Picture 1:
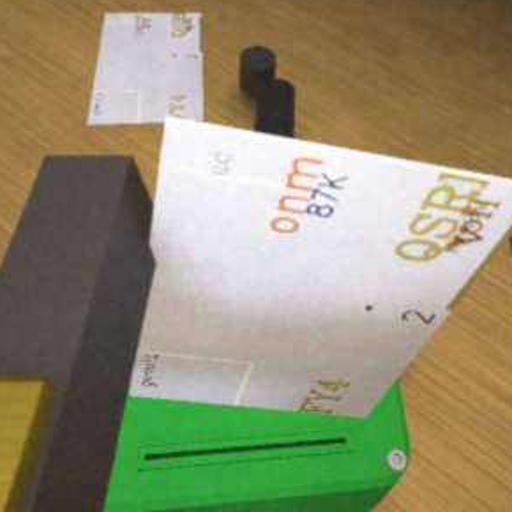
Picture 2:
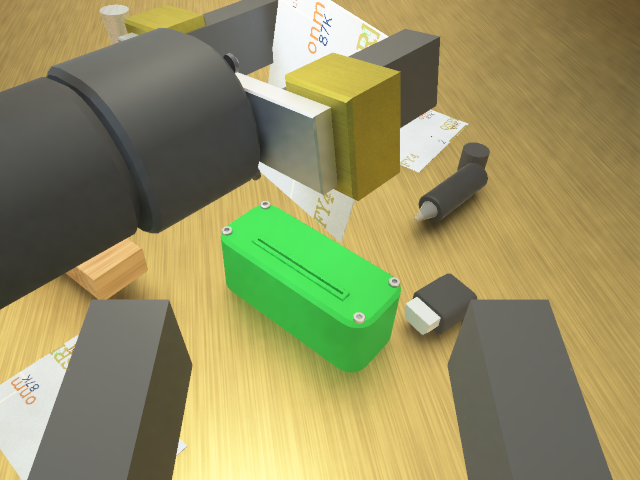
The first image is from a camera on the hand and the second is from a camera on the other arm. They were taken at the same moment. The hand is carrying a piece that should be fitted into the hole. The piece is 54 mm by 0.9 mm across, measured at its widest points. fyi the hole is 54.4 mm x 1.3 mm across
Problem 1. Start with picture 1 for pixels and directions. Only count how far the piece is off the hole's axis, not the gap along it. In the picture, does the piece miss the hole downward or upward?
It misses downward in the picture.
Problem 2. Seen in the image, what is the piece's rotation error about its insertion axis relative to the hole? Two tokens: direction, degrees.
clockwise 6
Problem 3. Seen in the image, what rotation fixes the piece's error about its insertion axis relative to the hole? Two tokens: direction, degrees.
anticlockwise 6
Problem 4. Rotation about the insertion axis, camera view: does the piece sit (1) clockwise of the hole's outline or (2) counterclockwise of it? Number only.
1
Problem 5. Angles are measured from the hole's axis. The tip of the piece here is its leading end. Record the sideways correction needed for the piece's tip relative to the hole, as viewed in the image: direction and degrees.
Right, 8°
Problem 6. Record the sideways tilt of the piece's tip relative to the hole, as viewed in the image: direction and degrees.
Left, 8°
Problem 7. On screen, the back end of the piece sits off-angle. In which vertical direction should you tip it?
Down
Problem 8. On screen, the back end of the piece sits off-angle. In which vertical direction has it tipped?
Up
